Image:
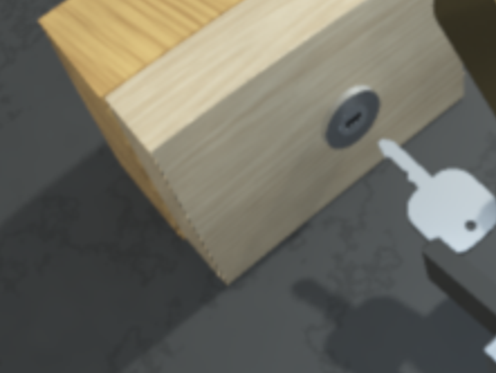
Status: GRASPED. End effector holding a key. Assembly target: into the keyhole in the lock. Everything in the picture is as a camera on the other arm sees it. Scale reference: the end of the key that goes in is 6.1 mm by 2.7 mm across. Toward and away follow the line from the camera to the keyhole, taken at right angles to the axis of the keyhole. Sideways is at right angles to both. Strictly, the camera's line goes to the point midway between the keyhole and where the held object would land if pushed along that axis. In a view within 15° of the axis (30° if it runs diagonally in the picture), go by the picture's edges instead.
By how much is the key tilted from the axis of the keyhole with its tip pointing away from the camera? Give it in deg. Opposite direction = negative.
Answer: -8

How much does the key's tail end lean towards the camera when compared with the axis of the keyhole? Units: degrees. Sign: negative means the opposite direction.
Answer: -8

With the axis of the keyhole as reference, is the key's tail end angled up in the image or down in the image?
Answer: down

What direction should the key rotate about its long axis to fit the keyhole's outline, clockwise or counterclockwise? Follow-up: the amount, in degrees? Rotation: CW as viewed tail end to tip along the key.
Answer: Unclear from this view: somewhere between 44° clockwise and 8° counterclockwise. I'd look again from closer, or from another side.

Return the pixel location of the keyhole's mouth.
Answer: (353, 120)

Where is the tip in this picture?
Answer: (380, 143)

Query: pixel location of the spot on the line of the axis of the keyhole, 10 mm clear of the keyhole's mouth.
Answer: (372, 136)

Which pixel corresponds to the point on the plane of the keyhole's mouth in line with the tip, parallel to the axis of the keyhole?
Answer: (353, 120)

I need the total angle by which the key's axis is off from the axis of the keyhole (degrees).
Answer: 9
